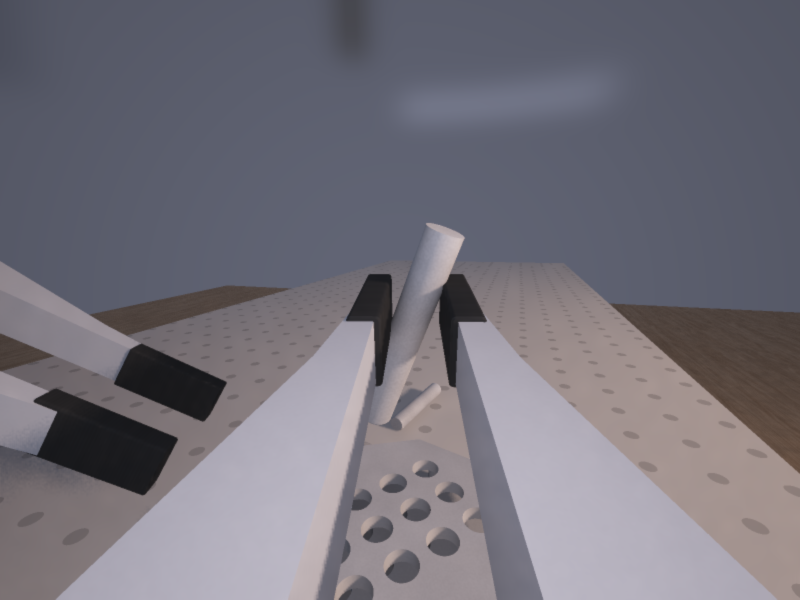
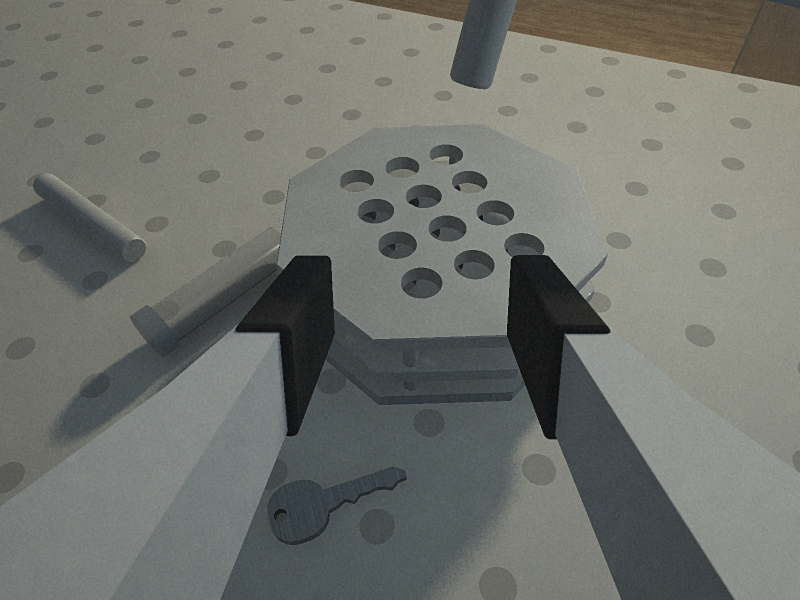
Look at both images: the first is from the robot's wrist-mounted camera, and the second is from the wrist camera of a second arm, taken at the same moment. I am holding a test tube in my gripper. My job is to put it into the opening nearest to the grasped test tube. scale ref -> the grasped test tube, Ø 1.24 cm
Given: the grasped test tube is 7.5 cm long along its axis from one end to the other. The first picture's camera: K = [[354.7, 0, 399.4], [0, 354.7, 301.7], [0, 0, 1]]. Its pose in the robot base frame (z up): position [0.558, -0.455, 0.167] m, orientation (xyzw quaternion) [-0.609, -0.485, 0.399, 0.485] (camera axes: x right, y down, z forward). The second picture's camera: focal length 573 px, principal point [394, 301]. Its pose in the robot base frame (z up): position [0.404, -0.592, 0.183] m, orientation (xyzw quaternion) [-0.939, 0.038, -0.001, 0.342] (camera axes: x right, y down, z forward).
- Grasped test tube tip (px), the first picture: [375, 414]
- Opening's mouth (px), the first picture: [377, 528]
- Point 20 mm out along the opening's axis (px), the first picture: [375, 488]
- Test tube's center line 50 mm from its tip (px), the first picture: [418, 301]
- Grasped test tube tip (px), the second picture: [469, 83]
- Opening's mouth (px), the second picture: [447, 228]
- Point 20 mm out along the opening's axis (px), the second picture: [450, 184]
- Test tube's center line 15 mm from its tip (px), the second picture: [485, 27]
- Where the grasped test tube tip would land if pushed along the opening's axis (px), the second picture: [458, 227]
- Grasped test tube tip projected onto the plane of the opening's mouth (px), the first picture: [378, 536]
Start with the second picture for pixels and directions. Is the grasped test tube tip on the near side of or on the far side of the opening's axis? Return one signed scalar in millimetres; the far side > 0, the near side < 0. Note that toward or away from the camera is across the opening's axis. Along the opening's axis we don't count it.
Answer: +1
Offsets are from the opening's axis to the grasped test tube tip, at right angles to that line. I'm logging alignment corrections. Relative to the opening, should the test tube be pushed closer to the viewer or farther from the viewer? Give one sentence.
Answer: It should be pushed closer to the viewer.
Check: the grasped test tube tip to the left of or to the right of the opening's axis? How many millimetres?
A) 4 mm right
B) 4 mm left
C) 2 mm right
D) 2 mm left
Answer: A
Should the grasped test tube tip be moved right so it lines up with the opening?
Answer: No
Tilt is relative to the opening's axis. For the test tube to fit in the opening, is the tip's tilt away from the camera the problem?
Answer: No
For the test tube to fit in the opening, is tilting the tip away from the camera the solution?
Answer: Yes
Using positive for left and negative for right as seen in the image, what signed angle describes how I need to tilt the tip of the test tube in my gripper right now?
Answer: -12°
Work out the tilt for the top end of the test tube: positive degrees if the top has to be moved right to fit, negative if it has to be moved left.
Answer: -12°
